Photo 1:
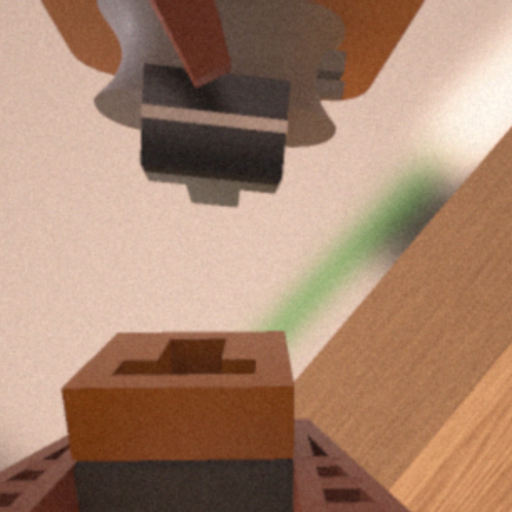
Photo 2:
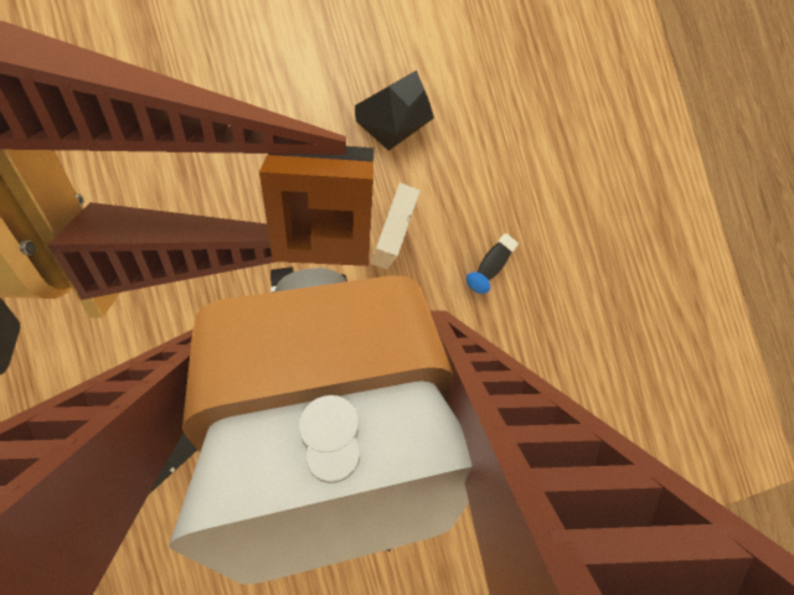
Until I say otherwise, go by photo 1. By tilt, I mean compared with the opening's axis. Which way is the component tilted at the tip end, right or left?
Left

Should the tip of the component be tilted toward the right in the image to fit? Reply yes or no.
yes

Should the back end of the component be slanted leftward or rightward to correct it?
It should be slanted leftward.

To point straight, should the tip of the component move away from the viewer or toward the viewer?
away

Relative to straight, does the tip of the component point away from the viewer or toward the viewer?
toward

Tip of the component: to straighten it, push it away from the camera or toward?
Away

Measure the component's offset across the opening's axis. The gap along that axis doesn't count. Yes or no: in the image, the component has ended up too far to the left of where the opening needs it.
No

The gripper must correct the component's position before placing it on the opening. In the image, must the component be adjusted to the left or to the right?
To the left
